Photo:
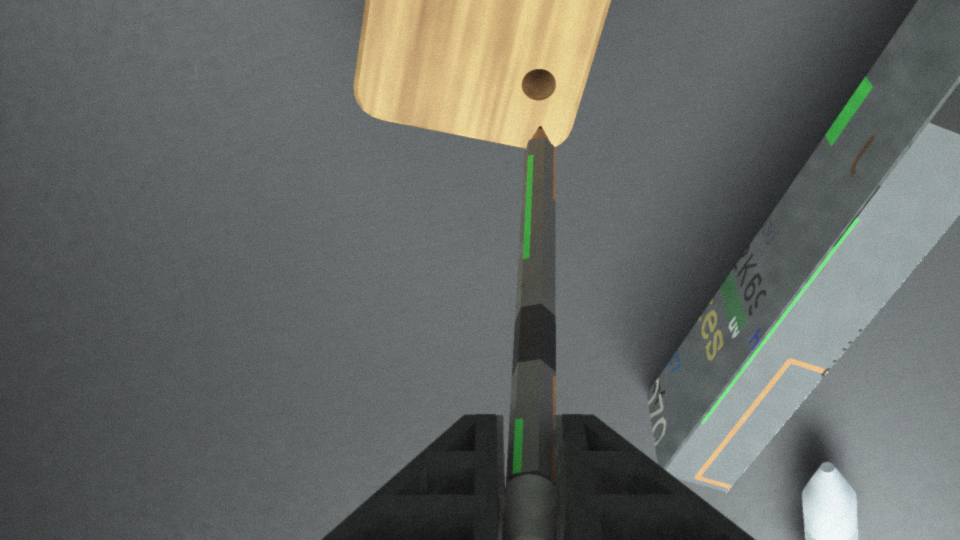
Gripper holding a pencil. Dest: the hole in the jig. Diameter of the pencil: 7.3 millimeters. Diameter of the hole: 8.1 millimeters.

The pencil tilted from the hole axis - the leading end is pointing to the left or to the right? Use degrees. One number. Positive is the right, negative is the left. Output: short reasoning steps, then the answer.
Leading end at (540, 127)
50 mm back along its center line: (537, 243)
If it were straight, that would be at (546, 252)
The difference has a component of 8.8 px to the left
At about 5.16 px/mm, that's 8.8 / 5.16 = 1.7 mm
Its tail end leans asin(1.7 / 50) = 2° that way, so its leading end points to the right
Answer: 2

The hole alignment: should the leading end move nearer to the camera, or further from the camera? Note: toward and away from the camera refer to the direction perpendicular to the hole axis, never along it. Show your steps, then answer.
Leading end at (540, 127), hole at (538, 84)
Gap along the axis ≈ 4.3 mm
Pushed straight in, it lands at (539, 118)
Its miss has a component of 33.8 px further from the camera
Scale that way ≈ 3.79 px/mm
Offset = 33.8 / 3.79 = 8.9 mm
Answer: nearer

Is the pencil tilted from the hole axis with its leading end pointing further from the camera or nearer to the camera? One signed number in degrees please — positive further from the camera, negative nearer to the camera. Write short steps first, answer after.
If it were straight, the pencil would be seen about 29° from end-on
It's seen about 26° from end-on
Its tail end leans 29 - 26 = 3° nearer to the camera, so its leading end points further from the camera
Answer: 3

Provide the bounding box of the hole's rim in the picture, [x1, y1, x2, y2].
[521, 68, 555, 100]

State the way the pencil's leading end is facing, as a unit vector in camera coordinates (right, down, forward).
[0.06, -0.58, 0.82]
